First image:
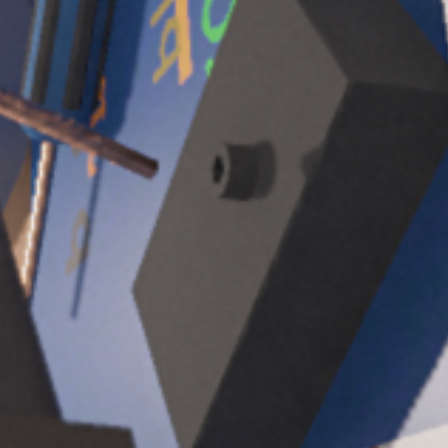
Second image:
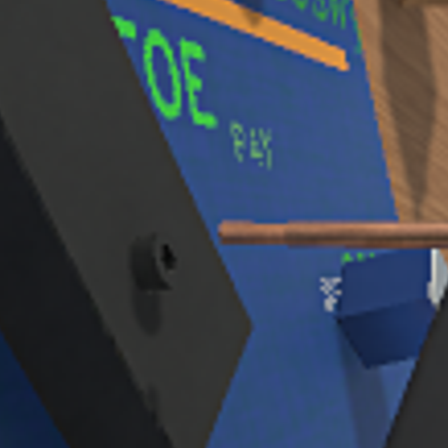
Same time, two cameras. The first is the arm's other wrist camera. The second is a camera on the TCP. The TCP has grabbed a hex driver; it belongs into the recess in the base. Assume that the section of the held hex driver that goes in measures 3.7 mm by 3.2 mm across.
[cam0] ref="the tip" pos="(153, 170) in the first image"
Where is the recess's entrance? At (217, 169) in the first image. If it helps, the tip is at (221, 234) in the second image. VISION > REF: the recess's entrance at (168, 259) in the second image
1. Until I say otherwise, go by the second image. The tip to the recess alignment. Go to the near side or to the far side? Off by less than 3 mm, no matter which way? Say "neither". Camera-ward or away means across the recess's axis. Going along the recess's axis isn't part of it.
neither
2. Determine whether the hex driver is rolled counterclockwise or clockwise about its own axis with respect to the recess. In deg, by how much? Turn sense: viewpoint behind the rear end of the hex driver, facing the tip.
Can't tell exactly from this view: probably between 31° clockwise and 7° counterclockwise. A closer look or another angle would help.
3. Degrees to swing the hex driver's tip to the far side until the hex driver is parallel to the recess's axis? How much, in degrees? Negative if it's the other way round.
11
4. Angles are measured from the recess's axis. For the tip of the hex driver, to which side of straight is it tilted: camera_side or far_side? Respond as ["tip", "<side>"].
["tip", "camera_side"]
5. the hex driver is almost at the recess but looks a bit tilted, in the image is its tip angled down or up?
its tip is angled up.
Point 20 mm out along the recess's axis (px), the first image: (90, 154)
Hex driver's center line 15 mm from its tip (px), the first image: (69, 131)
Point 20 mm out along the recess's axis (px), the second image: (289, 227)
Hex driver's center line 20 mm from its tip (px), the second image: (357, 234)
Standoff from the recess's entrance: 9.6 mm
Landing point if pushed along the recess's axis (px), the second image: (164, 249)
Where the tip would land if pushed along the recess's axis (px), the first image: (214, 177)
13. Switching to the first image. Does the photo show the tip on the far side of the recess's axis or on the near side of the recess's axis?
Far side
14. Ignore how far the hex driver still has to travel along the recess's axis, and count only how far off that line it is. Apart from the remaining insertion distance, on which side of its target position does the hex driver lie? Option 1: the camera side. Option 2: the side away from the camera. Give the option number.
2
